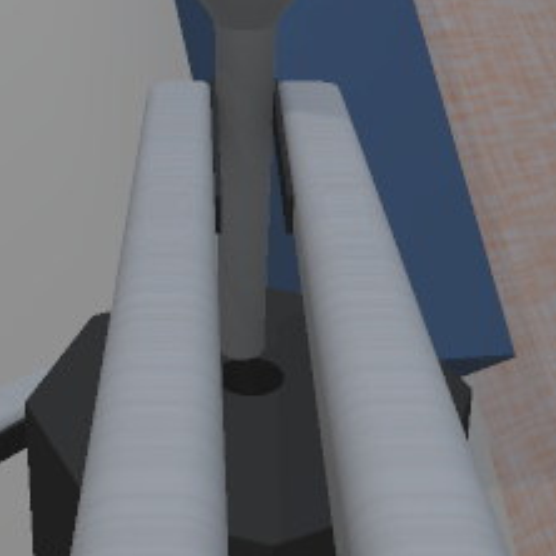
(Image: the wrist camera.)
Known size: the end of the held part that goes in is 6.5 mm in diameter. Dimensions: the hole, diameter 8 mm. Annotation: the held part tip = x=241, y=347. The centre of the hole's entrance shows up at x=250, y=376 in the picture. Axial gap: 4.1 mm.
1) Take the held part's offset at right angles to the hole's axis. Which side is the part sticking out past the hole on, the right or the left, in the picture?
left
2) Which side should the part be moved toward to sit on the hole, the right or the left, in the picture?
right
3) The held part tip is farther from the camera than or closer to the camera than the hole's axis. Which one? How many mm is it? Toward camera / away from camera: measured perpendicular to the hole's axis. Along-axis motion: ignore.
0.1 mm closer
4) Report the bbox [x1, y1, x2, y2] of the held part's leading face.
[218, 335, 263, 359]
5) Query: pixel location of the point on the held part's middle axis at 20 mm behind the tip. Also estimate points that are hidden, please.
x=243, y=192
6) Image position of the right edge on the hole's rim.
x=284, y=377
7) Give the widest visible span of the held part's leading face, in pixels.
45
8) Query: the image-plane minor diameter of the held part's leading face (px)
24
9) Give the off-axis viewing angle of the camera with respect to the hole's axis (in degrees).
56.1
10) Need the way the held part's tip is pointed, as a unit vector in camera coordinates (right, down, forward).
[0.00, 0.91, 0.41]
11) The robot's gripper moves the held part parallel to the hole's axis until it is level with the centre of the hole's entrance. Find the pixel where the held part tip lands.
x=240, y=376
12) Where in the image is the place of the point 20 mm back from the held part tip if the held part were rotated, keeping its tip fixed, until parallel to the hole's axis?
x=243, y=192
